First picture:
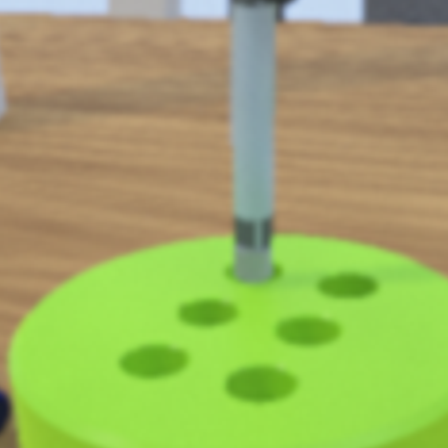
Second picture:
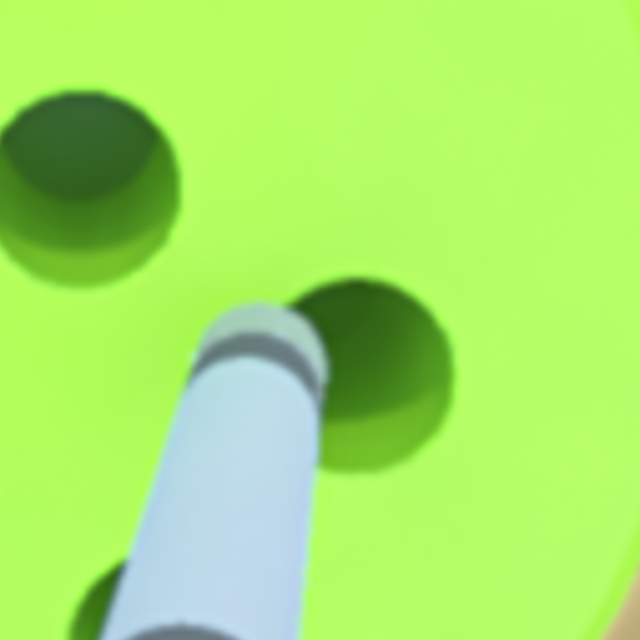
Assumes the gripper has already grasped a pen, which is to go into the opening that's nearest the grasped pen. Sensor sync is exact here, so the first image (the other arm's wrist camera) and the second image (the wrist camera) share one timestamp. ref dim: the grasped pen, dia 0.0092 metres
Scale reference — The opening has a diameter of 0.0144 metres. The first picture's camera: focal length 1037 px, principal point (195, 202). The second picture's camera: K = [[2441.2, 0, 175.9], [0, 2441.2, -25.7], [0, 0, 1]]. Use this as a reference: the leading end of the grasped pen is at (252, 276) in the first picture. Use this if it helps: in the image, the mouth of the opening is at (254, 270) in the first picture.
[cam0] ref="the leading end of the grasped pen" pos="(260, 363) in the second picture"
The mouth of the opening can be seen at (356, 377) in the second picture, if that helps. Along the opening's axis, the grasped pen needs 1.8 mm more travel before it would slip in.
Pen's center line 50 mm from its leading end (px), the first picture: (253, 75)
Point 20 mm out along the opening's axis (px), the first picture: (250, 193)
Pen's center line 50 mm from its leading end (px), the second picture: (210, 600)
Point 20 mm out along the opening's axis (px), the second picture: (394, 446)
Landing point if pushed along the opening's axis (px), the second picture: (258, 358)
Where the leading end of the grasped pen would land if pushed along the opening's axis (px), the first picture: (253, 283)
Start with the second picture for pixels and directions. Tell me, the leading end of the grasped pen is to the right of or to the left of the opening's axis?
Left
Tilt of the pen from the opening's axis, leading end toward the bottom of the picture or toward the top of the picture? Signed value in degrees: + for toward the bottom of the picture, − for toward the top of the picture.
-1
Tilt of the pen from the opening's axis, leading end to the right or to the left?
Right
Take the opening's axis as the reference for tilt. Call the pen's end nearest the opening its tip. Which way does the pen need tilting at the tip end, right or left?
Left
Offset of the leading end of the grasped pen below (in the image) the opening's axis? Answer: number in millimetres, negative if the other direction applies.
-1
